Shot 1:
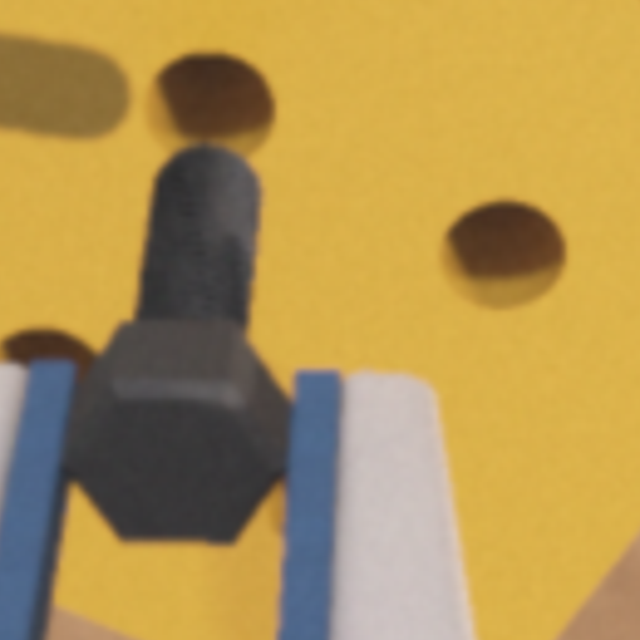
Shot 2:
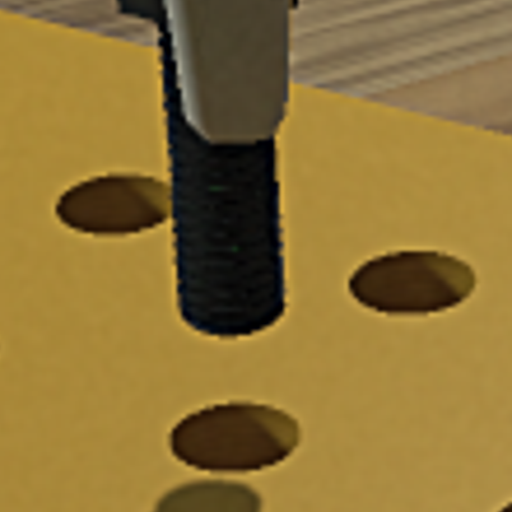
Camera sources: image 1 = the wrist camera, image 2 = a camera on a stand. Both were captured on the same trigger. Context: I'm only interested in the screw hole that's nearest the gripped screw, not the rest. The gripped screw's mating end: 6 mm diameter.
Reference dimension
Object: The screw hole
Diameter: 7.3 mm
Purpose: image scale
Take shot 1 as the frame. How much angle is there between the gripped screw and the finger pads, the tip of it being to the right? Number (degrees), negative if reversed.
0
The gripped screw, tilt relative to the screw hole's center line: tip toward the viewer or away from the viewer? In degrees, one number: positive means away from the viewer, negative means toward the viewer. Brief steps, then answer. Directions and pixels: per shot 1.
Tip at (207,189)
20 mm back along its center line: (181,402)
If it were straight, that would be at (196,400)
The difference has a component of 2.1 px away from the viewer
At about 17.37 px/mm, that's 2.1 / 17.37 = 0.1 mm
Its tail end leans asin(0.1 / 20) = 0° that way
Final answer: 0
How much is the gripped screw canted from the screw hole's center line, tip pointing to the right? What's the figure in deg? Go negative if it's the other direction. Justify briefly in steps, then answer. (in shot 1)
Tip at (207,189)
20 mm back along its center line: (181,402)
If it were straight, that would be at (196,400)
The difference has a component of 15.0 px to the left
At about 21.0 px/mm, that's 15.0 / 21.0 = 0.7 mm
Its tail end leans asin(0.7 / 20) = 2° that way, so its tip points to the right
Final answer: 2
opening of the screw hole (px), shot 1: (209,110)
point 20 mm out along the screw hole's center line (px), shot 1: (200,303)
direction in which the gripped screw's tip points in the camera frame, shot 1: [0.02, -0.60, 0.80]
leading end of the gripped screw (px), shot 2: (232,309)
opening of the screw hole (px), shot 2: (235,437)
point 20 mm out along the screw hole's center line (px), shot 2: (212,117)
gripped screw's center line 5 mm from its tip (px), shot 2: (227,231)
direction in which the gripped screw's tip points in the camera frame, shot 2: [0.06, 0.80, 0.60]
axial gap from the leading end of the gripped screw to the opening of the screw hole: 8.1 mm
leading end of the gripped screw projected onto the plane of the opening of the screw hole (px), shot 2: (241,436)
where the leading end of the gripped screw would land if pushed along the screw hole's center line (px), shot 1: (211,115)
